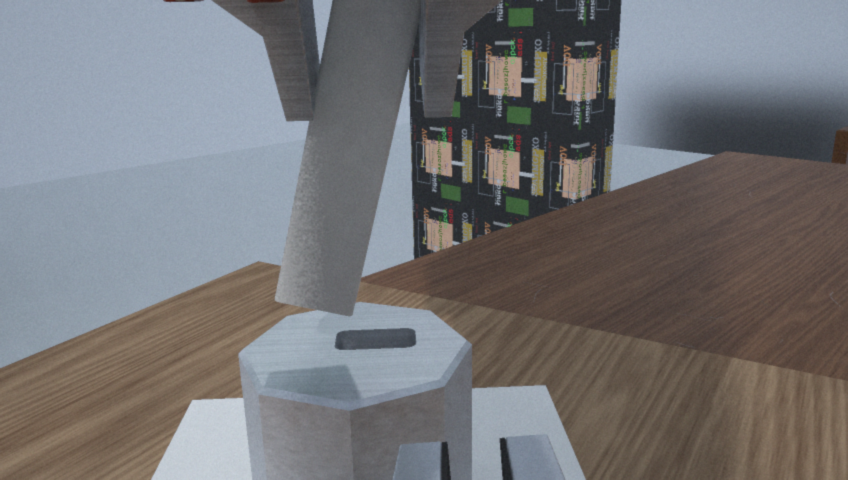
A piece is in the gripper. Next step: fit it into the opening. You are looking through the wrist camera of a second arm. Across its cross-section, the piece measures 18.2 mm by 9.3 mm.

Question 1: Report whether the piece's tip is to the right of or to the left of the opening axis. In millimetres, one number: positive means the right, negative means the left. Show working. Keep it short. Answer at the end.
Tip at (315, 301), opening at (375, 338)
Gap along the axis ≈ 15.7 mm
Pushed straight in, it lands at (319, 362)
Its miss has a component of 57.3 px to the left
Scale that way ≈ 4.03 px/mm
Offset = 57.3 / 4.03 = 14.2 mm
So: -14.2
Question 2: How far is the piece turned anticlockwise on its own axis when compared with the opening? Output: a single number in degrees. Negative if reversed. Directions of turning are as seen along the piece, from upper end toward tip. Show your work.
Across its tip, its midline runs from (276, 294) to (353, 309)
Matched to the opening, that would run from (276, 294) to (353, 309)
So it's rolled about 0°
So: 0
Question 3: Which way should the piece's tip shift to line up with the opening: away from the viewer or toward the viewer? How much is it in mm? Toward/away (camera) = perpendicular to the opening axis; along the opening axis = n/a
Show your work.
Tip at (315, 301), opening at (375, 338)
Gap along the axis ≈ 15.7 mm
Pushed straight in, it lands at (319, 362)
Its miss has a component of 19.1 px toward the viewer
Scale that way ≈ 1.77 px/mm
Offset = 19.1 / 1.77 = 10.8 mm
So: Away, 10.8 mm
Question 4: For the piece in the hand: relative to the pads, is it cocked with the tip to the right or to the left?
Left
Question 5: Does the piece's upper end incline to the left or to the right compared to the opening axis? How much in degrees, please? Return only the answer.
Right, 15 deg
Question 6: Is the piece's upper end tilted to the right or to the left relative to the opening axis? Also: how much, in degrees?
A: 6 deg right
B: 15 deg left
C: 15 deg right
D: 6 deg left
C
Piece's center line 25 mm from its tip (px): (336, 200)
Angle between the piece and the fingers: 29 deg
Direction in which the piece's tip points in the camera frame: [-0.23, 0.94, 0.26]
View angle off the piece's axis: 68 deg
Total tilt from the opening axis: 15 deg
